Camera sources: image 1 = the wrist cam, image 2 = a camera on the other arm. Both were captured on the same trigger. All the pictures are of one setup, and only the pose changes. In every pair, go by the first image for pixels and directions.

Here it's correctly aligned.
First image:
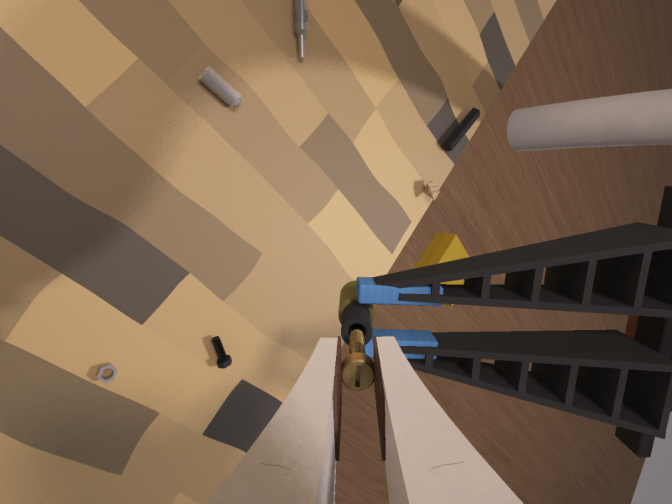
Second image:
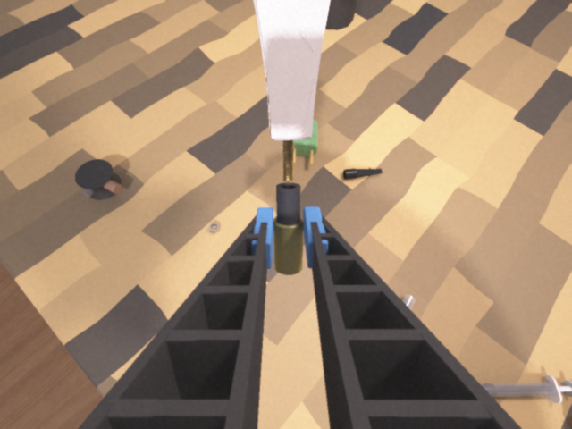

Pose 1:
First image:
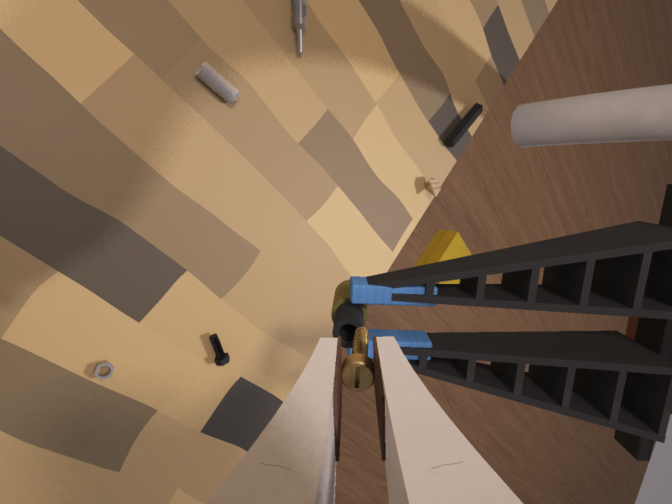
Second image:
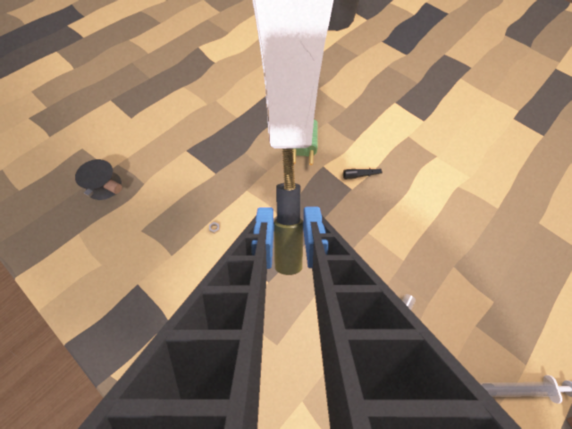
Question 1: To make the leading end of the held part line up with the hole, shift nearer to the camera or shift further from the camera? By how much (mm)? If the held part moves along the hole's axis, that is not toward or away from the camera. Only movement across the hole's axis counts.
Further, 0.4 mm
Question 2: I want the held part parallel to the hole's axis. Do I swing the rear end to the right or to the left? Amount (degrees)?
Right, 3 deg
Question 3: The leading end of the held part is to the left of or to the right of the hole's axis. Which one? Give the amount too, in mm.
Right, 4.6 mm
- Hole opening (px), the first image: (348, 333)
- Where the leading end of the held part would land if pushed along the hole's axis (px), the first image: (361, 332)
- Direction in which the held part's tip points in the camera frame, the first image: [0.10, -0.25, 0.96]

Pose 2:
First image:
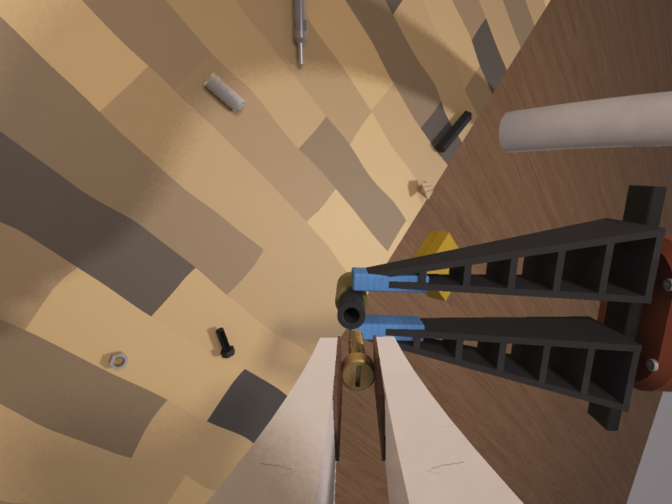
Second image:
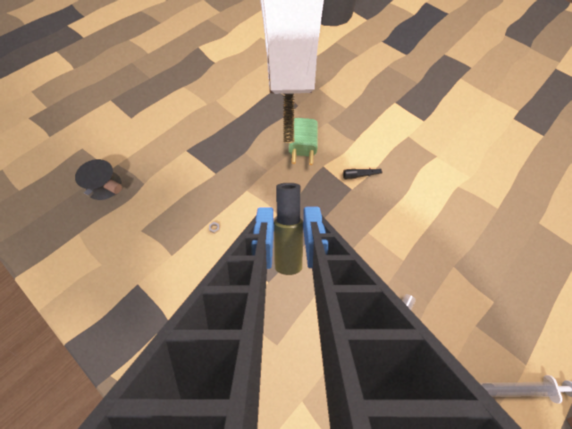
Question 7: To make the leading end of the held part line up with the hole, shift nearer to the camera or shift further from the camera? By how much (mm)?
Further, 0.1 mm
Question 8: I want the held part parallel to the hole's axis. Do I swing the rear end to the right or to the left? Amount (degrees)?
Left, 1 deg
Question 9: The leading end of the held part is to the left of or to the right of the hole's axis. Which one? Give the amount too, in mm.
Right, 1.5 mm
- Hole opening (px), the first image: (351, 316)
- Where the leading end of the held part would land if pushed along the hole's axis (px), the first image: (355, 315)
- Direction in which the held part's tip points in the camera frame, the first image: [0.02, -0.20, 0.98]
